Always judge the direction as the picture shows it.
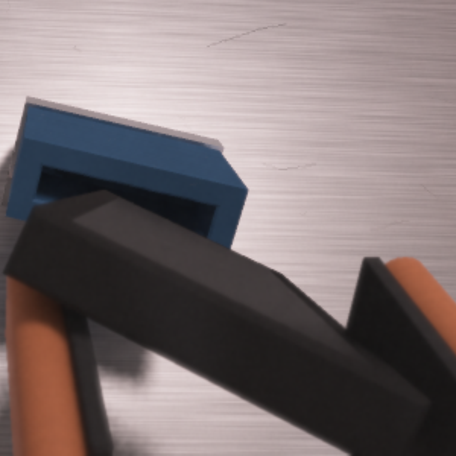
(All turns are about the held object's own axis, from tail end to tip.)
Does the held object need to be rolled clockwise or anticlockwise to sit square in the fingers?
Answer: Anticlockwise
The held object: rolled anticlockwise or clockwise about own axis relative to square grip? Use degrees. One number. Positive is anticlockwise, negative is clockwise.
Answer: -25
